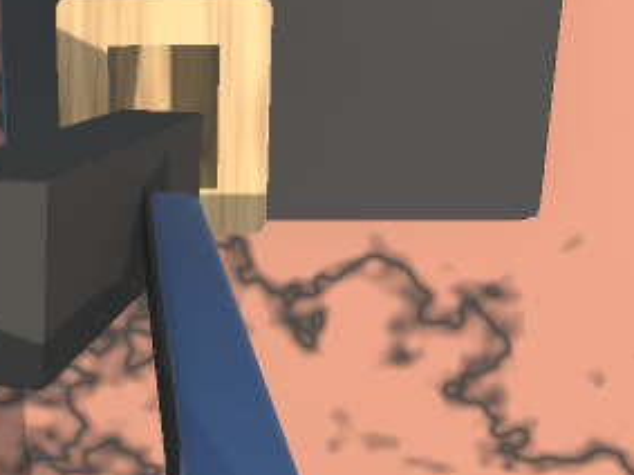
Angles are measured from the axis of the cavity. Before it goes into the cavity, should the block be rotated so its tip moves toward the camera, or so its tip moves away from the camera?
It should be rotated so its tip moves toward the camera.
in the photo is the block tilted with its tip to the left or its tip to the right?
right
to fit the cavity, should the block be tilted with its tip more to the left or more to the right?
left
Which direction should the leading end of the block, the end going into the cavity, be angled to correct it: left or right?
left
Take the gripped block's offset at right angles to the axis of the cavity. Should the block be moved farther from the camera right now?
No
